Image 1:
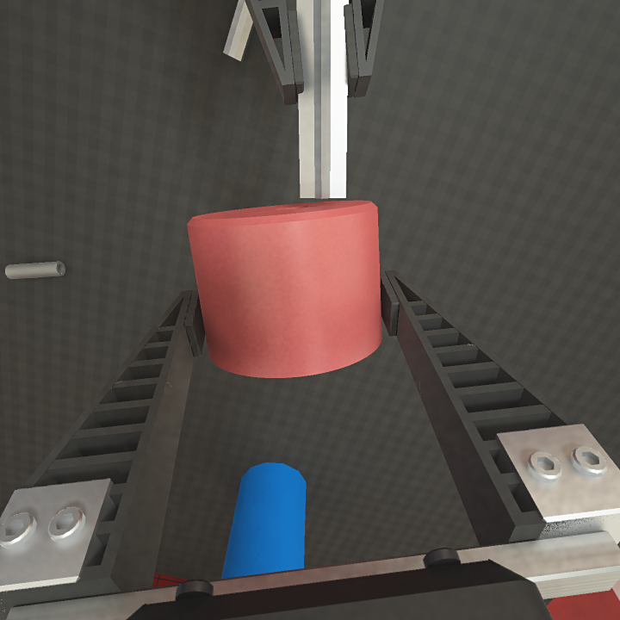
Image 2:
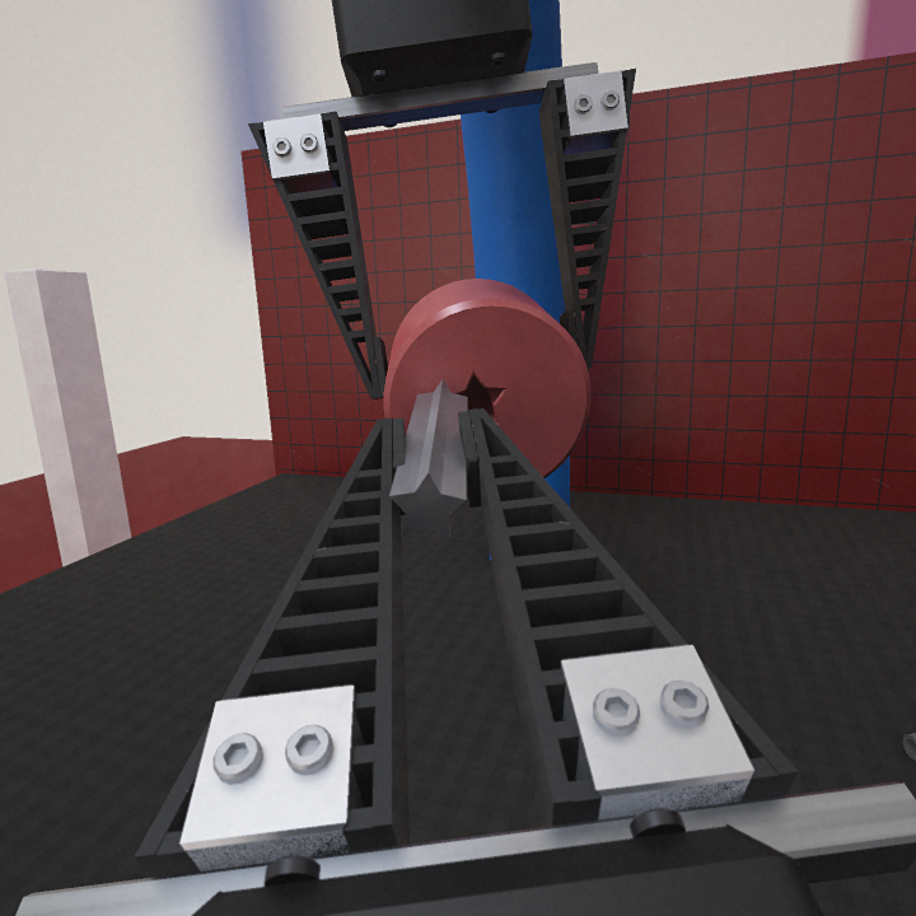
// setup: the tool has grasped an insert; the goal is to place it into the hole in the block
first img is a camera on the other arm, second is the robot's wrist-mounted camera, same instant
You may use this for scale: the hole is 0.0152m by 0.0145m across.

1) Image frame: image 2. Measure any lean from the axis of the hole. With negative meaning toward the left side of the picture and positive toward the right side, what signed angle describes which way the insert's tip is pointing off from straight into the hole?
+4°
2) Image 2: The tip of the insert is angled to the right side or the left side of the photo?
It is angled to the right side.
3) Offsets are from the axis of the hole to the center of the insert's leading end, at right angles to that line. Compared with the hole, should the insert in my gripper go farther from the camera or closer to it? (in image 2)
It should go farther from the camera.
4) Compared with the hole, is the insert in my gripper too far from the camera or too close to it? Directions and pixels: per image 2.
It's too close to the camera.
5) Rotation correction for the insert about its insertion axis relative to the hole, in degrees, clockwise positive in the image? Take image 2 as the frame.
-10
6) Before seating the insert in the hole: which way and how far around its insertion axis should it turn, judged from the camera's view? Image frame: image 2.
counterclockwise 10°
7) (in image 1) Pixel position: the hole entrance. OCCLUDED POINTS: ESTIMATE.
(292, 208)
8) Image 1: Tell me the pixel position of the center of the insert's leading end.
(323, 197)
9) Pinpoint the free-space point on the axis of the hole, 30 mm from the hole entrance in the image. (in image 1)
(282, 99)
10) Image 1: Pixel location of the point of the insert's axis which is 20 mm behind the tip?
(323, 124)
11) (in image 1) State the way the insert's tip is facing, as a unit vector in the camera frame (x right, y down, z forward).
[0.01, 0.95, 0.30]
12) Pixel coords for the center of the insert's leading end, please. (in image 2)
(442, 403)
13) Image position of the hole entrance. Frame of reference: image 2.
(477, 402)
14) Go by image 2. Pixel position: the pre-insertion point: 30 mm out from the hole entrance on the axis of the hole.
(488, 443)
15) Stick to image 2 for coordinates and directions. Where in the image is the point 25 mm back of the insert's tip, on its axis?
(437, 436)
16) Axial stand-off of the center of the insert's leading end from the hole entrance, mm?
2.3 mm
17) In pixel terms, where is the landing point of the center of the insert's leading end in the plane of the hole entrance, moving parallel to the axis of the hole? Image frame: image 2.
(441, 400)
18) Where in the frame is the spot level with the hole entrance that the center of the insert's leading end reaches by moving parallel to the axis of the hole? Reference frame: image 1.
(323, 205)
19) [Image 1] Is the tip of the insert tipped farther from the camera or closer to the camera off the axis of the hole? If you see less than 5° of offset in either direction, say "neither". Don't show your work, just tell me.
neither
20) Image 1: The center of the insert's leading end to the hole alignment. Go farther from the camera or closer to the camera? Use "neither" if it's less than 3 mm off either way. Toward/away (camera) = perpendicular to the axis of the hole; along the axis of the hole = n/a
neither
